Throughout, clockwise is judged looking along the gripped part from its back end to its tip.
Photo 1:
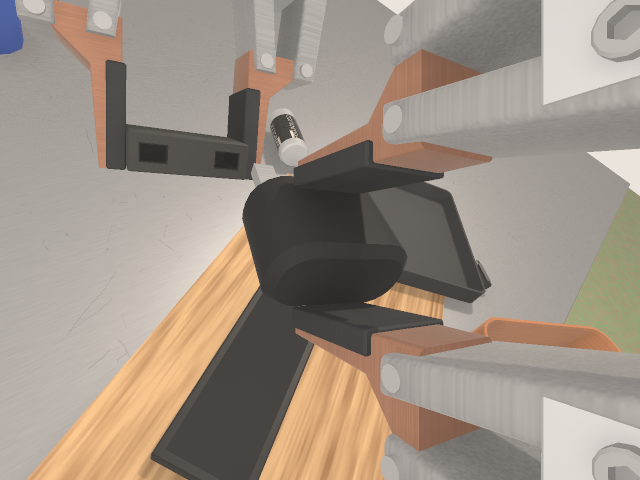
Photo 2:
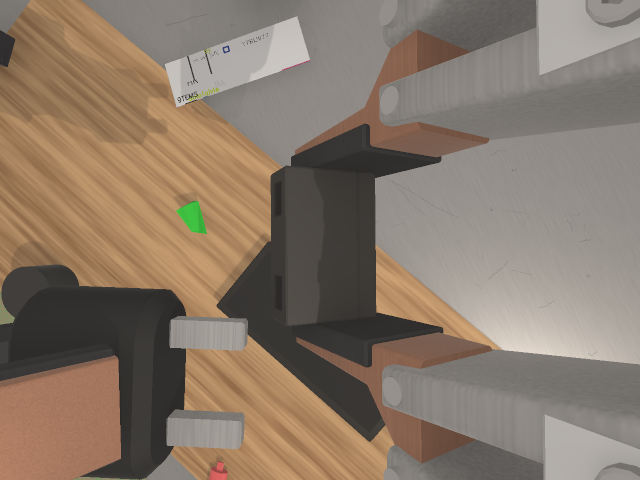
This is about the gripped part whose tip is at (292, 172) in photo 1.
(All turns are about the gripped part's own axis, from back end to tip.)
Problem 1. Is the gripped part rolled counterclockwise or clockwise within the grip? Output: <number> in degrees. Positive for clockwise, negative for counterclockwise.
2
